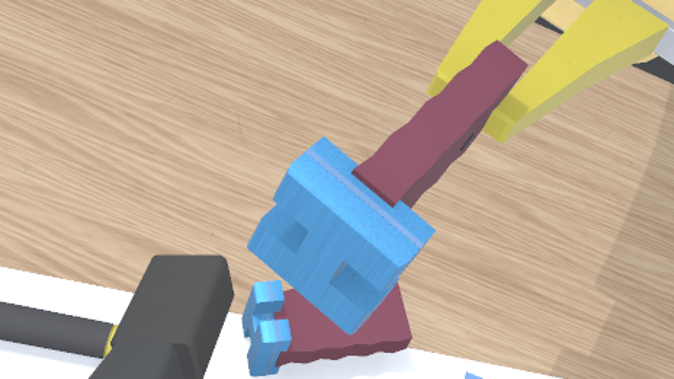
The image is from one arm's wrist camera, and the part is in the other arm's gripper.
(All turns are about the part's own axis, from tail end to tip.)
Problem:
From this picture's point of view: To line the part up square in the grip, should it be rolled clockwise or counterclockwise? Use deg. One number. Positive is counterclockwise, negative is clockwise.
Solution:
+6.0
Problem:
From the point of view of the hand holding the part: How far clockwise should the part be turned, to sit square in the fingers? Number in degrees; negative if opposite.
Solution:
+6.0
